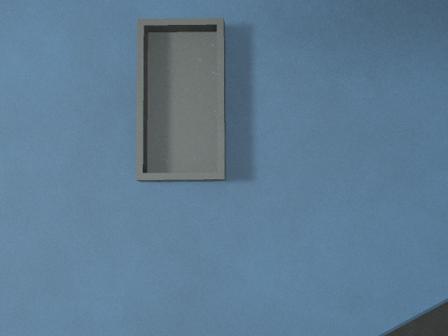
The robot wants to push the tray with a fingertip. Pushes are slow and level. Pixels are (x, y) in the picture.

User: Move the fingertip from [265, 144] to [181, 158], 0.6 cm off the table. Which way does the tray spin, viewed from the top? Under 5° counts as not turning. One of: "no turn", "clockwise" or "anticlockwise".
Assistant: clockwise

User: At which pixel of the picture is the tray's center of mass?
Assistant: [182, 101]

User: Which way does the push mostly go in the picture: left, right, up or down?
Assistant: left
